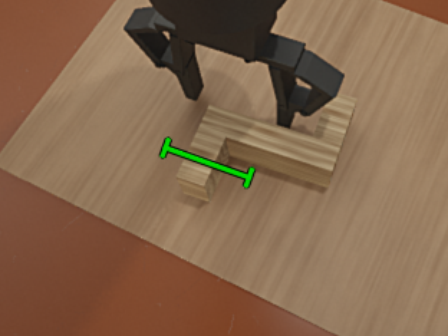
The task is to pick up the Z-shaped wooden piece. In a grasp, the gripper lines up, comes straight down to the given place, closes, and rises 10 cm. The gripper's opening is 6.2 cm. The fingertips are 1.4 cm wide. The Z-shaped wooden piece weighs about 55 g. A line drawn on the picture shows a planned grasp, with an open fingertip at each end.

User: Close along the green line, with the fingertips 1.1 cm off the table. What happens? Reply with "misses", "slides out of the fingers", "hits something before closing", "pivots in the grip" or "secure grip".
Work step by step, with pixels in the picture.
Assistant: Open fingertips: (165, 147) and (249, 177)
Way in: clear.
The fingers overlap it by 1.8 cm from their tips.
Width at the pads: 1.9 cm
Once gripped, the pads press on it head-on.
Weight: about 55 g
Center of mass: (269, 146), 4.5 cm horizontally from the middle of where it's gripped
The pads can hold that.
Answer: secure grip
